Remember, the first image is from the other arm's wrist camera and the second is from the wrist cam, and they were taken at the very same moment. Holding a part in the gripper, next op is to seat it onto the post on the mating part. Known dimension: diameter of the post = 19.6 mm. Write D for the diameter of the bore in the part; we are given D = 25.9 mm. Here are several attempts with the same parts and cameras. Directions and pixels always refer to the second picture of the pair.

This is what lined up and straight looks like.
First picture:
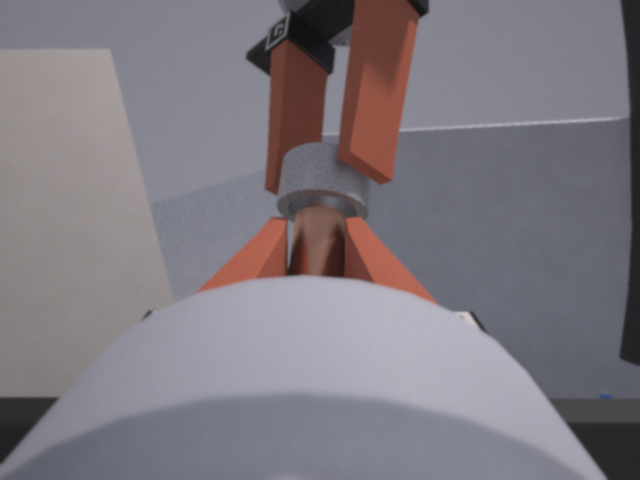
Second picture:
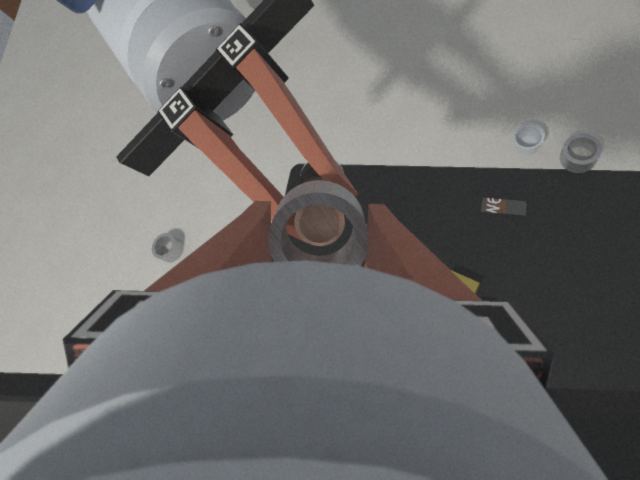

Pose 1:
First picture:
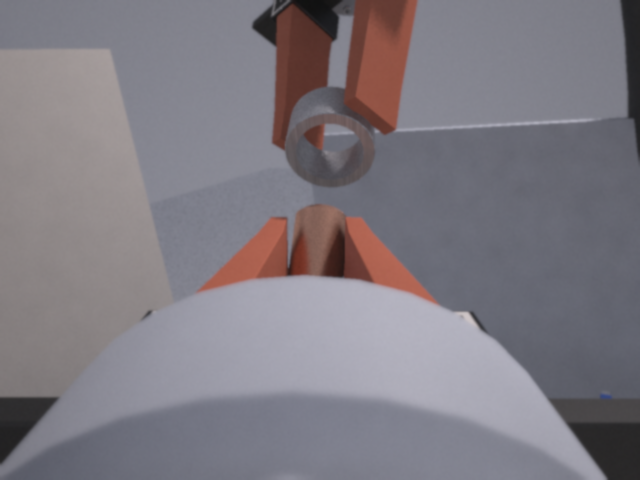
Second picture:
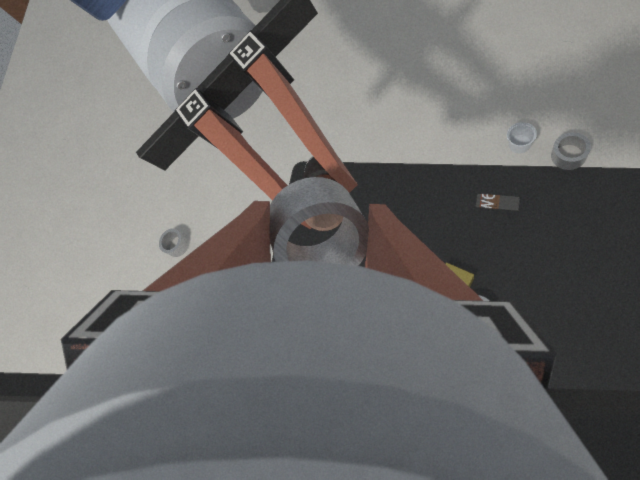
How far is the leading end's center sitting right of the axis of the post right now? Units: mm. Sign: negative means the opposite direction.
-4.8

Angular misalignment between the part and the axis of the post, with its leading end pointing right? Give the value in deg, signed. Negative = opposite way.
-16.0

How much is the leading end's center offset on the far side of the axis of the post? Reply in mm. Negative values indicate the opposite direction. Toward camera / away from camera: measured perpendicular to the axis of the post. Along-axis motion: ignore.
-3.3

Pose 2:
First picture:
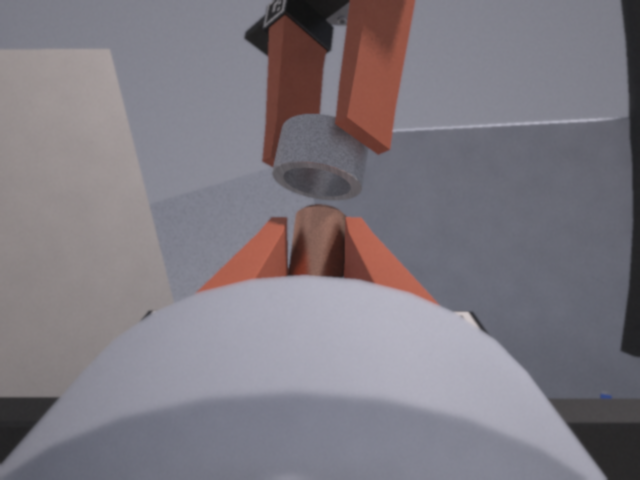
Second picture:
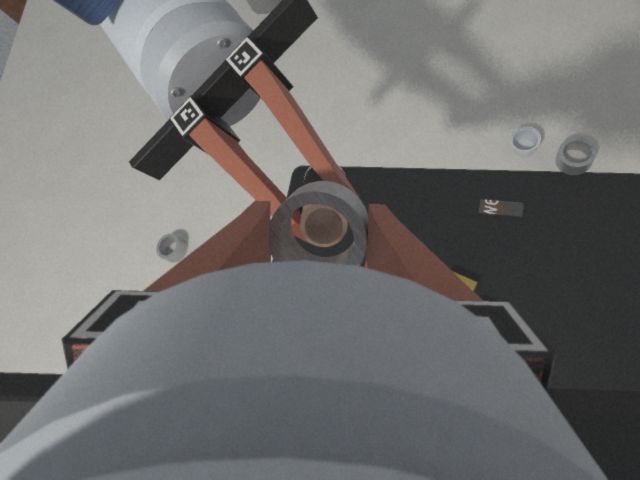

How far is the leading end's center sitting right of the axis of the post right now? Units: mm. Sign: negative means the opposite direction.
0.2

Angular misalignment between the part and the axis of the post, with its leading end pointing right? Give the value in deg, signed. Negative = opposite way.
7.9

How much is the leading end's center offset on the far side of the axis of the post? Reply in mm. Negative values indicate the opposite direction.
-4.1
